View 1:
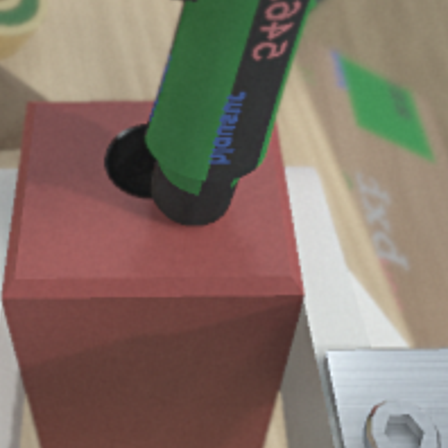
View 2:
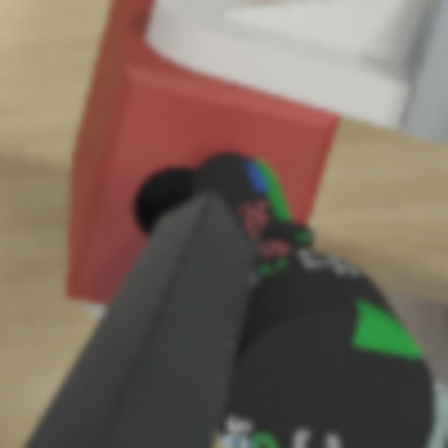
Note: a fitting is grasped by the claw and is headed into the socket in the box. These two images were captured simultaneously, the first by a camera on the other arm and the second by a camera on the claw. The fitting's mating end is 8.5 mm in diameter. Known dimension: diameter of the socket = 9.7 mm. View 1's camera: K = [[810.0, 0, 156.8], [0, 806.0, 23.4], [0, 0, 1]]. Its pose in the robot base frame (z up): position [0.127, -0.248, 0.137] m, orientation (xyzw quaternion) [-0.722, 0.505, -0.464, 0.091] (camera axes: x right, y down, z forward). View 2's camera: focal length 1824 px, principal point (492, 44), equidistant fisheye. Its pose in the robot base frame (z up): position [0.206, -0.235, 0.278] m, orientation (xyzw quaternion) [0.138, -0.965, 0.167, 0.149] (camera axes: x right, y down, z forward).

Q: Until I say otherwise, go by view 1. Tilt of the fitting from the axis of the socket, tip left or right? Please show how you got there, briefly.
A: Tip at (190, 192)
20 mm back along its center line: (229, 63)
If it were straight, that would be at (198, 59)
The difference has a component of 31.0 px right
At about 11.51 px/mm, that's 31.0 / 11.51 = 2.7 mm
Its back end leans asin(2.7 / 20) = 8° that way, so its tip points left
So: left
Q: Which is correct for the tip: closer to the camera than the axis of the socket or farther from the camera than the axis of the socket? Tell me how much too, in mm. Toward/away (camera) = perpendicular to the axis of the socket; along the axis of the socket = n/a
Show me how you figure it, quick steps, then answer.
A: View 1: tip at (190, 192), socket at (151, 159)
View 2: tip at (227, 187), socket at (177, 207)
Let g be the gap along the axis, d the offset away from view 1's camera, and s the offset to the right in view 1
s ≈ 4.2 mm
In view 1 it looks -3.4 mm out along the axis: 0.6 g + 0.8 d - 0.03 s = -3.4
In view 2 it looks 5.8 mm across the axis (right is positive): -0.93 d + 0.38 s = 5.8
Solving: g = 0.6 mm, d = -4.5 mm
So: 4.5 mm closer
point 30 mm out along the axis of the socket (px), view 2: (189, 326)
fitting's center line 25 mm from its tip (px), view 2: (256, 251)
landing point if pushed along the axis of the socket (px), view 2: (227, 184)
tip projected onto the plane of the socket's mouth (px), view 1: (190, 196)
